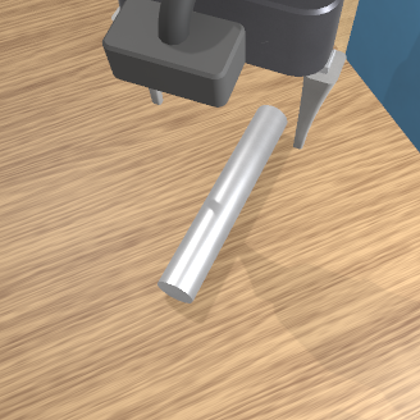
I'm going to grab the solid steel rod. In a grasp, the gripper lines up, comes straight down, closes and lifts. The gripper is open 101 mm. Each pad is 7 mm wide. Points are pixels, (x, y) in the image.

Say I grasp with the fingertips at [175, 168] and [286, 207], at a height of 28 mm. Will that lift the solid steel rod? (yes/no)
no
